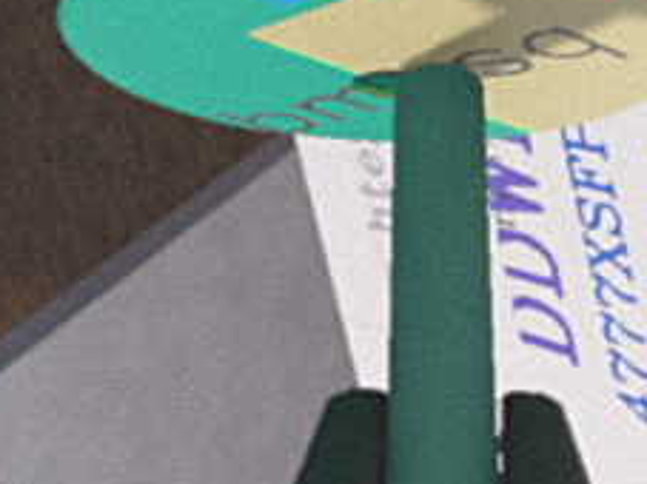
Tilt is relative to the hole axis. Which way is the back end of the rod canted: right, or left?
It's canted right.
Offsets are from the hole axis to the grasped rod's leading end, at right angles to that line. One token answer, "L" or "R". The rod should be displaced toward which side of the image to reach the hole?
L
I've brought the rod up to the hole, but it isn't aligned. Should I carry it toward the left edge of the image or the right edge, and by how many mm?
The left edge, 3.2 mm
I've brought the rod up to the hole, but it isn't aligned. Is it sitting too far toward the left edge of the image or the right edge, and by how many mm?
The right edge, 3.2 mm
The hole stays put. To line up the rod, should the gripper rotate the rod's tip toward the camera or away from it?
Rotate the tip 20° toward the camera.
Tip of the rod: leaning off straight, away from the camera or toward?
Away
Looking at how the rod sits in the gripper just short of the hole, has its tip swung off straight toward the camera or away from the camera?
Its tip has swung 20° away from the camera.
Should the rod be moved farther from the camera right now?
Yes
